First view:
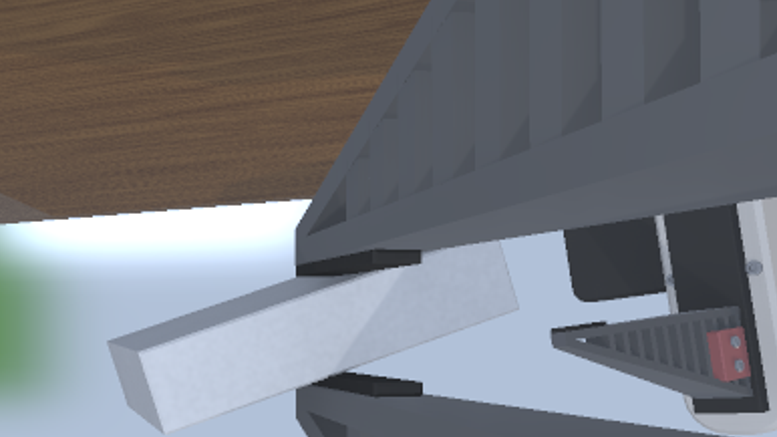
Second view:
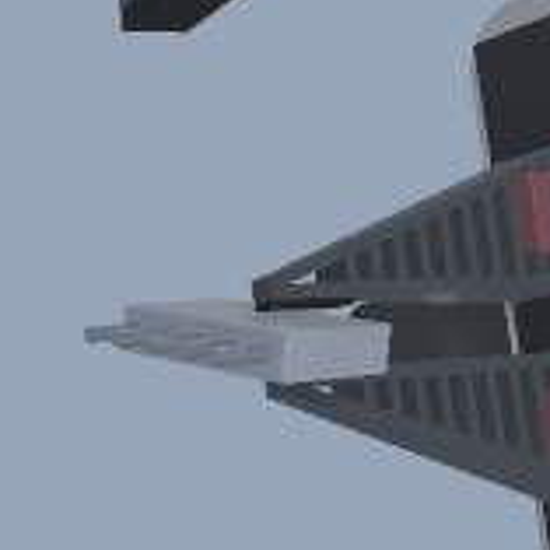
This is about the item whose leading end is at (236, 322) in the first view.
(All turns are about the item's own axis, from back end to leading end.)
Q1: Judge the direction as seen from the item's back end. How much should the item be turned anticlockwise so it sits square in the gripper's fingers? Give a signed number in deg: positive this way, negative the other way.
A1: -18
